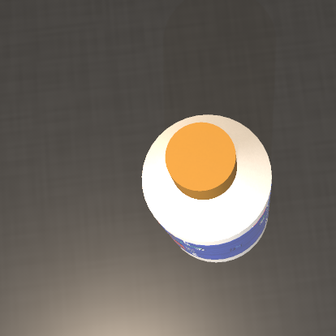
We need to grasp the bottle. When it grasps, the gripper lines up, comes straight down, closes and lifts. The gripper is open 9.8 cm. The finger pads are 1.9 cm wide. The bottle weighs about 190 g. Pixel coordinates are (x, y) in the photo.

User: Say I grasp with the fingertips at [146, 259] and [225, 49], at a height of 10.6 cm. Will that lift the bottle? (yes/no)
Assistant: yes
